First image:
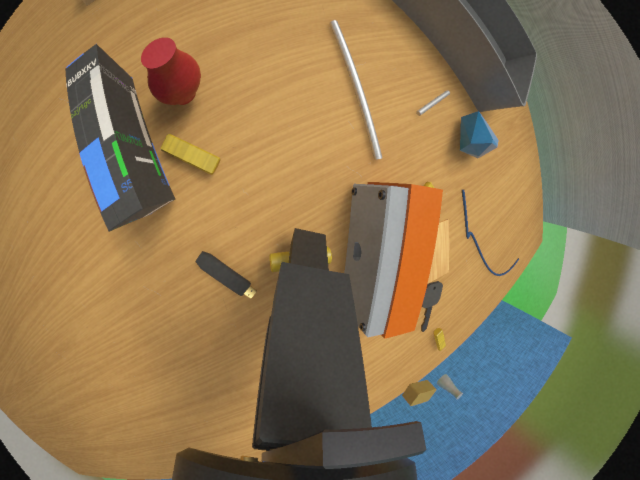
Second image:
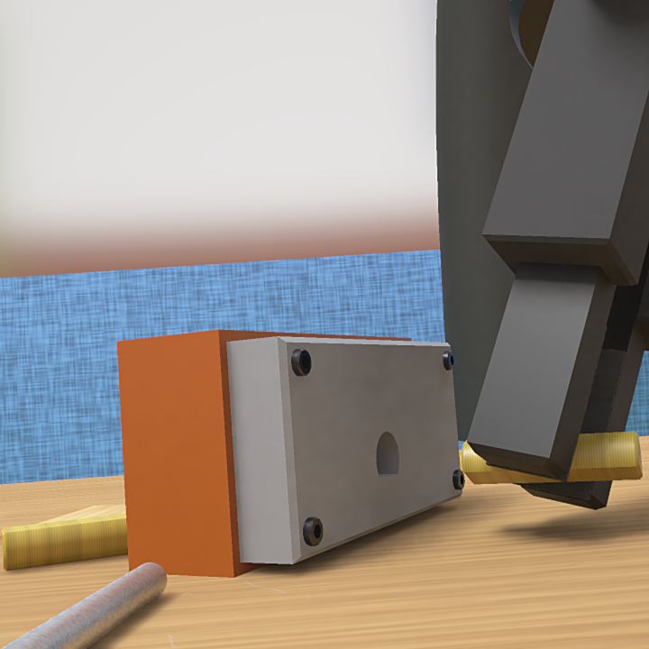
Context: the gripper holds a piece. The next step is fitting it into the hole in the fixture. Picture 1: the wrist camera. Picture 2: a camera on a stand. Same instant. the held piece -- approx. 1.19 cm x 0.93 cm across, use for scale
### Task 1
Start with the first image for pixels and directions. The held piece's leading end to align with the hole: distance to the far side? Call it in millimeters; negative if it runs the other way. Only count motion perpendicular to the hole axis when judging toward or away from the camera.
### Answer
-2.7
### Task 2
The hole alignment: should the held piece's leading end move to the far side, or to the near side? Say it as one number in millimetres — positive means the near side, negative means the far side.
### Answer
2.7
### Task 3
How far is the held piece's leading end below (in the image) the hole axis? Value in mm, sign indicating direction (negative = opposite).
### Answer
1.6
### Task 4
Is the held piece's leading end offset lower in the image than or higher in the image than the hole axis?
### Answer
lower
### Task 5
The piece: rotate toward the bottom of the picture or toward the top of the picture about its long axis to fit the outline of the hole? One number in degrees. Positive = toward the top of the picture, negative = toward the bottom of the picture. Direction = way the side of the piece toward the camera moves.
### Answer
23
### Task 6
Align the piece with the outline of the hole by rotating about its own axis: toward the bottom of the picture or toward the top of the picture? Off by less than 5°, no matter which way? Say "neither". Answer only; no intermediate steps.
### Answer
up
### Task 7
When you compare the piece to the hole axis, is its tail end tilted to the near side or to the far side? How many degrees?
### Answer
far side, 2°
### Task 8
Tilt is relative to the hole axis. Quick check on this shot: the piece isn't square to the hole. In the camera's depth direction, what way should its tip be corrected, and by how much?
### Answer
Away from the camera, 2°
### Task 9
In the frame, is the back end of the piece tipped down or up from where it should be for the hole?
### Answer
down
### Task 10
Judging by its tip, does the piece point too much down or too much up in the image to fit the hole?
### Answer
up
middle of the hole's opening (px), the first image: (356, 251)
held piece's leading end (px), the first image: (328, 255)
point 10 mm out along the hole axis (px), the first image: (343, 252)
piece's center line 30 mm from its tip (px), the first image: (284, 261)
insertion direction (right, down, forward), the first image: [0.96, 0.00, 0.29]
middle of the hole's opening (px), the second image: (388, 459)
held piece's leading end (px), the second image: (466, 464)
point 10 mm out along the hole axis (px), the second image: (426, 458)
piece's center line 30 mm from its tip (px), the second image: (598, 459)
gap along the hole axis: 19.3 mm
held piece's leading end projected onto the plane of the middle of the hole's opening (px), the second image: (392, 466)
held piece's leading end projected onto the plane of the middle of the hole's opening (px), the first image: (354, 254)
